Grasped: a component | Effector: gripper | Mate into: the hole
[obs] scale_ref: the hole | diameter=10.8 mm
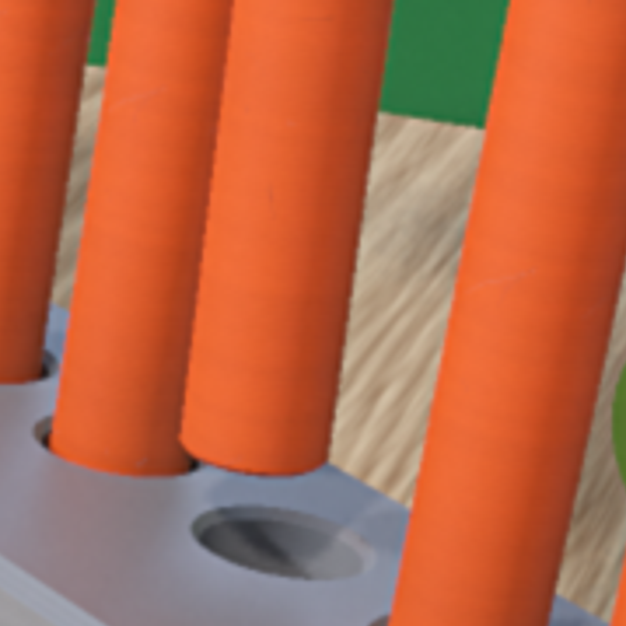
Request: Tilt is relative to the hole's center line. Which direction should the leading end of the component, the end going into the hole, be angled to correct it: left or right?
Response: left
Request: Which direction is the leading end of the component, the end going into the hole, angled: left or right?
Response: right
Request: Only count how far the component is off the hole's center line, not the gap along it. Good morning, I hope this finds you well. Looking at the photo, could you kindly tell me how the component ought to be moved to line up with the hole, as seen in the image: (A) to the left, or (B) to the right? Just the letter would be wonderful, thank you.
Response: B
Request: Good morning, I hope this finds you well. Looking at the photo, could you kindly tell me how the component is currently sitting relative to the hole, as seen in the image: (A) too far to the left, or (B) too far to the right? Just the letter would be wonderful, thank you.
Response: A
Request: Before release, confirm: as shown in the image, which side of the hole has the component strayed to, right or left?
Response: Left
